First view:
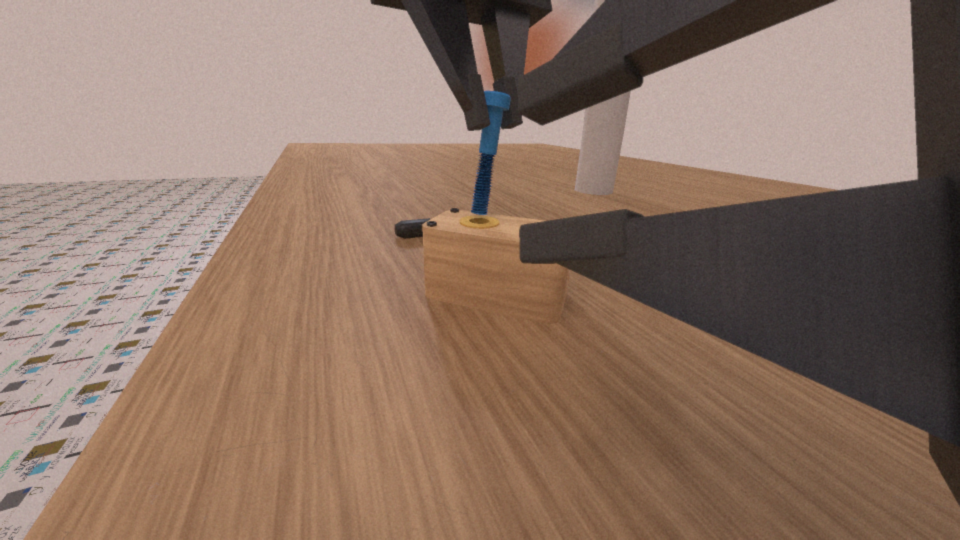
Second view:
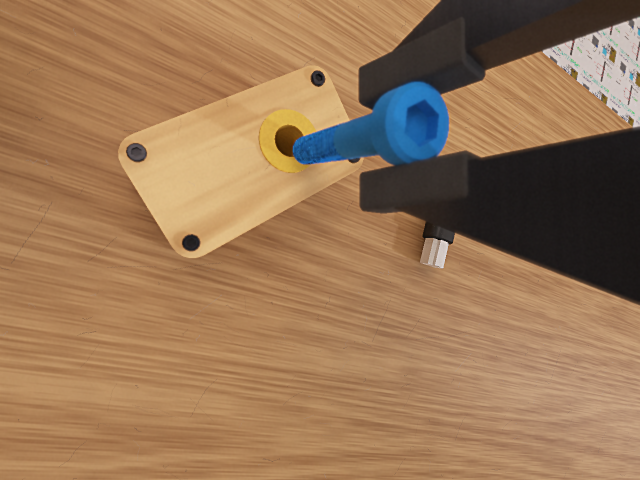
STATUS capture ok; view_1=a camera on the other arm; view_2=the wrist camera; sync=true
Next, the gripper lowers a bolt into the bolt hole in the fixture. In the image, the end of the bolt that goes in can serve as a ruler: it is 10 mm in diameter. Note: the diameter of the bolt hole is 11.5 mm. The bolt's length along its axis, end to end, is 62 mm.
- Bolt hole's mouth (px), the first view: [479, 220]
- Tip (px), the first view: [478, 213]
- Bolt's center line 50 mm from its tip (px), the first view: [492, 118]
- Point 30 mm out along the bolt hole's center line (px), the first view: [481, 165]
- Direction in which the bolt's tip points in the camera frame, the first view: [-0.14, 0.93, 0.33]
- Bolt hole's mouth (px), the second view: [290, 140]
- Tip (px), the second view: [305, 150]
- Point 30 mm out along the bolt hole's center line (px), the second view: [326, 113]
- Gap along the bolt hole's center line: 2.6 mm
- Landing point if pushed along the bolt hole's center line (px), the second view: [302, 152]
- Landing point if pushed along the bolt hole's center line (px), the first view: [478, 217]

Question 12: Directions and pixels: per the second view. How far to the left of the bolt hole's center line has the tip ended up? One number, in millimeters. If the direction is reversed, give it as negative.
-4.7

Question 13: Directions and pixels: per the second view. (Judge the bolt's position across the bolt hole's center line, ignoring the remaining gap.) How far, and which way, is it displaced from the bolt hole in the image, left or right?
4.7 mm right

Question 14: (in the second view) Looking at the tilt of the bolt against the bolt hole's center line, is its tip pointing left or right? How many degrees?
0 degrees

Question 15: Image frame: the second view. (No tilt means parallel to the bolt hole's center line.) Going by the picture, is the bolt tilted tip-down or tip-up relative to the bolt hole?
tip-up

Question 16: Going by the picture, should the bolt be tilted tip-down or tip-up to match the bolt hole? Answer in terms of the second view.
tip-down

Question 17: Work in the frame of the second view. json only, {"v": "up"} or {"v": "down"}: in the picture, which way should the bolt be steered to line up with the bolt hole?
{"v": "up"}
